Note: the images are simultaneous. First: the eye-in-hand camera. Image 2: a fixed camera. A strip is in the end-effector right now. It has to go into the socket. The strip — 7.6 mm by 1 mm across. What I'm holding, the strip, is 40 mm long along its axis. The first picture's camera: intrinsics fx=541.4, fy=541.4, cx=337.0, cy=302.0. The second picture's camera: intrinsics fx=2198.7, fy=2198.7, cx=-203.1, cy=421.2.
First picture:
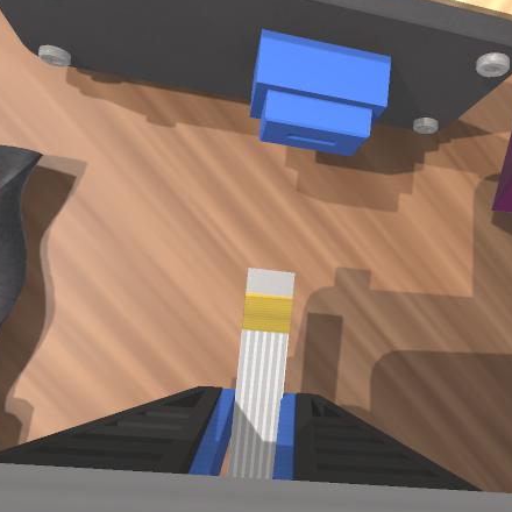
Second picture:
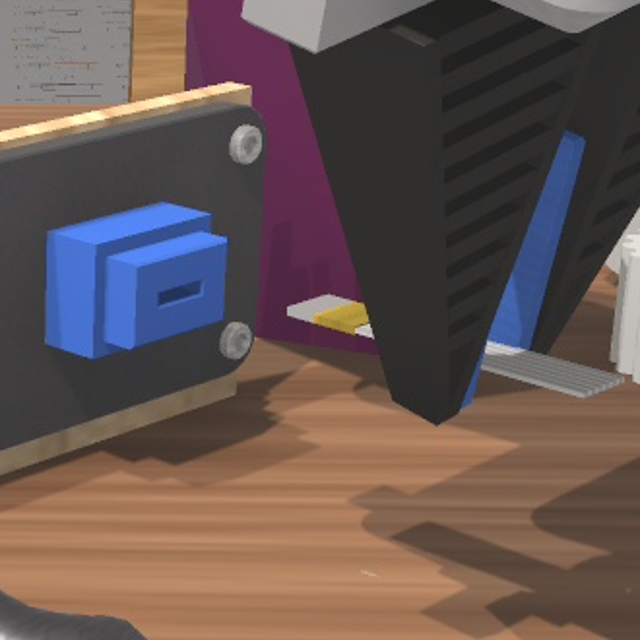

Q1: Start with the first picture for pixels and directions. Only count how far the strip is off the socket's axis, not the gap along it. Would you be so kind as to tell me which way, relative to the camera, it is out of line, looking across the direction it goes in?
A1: Toward the camera
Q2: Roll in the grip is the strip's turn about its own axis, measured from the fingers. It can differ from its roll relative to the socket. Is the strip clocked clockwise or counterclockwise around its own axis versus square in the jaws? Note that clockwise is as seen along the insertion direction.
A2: Clockwise
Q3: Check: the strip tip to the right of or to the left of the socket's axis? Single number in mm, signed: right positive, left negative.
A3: -4.7
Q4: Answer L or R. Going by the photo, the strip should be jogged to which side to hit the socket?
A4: R
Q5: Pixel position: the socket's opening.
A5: (312, 139)
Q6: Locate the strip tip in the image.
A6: (271, 270)
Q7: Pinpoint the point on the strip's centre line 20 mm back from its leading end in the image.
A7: (259, 393)
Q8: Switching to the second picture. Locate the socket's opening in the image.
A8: (181, 293)
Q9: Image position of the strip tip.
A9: (307, 304)
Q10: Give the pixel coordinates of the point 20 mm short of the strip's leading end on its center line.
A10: (448, 343)
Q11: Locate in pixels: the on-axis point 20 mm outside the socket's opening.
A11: (303, 329)
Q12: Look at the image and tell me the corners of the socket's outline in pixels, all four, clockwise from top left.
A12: (159, 293), (202, 281), (202, 294), (159, 306)
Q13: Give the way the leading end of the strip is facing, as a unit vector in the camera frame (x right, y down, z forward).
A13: [-0.63, -0.26, 0.74]
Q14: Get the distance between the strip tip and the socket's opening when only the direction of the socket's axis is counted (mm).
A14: 24.7
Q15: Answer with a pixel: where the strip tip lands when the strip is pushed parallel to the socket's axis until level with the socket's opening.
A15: (153, 261)
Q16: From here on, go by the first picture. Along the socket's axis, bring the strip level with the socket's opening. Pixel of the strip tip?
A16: (285, 123)
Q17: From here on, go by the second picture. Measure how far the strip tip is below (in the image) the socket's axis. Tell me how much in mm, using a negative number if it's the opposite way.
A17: -3.0
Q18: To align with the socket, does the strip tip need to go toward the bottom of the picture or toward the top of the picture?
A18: Down
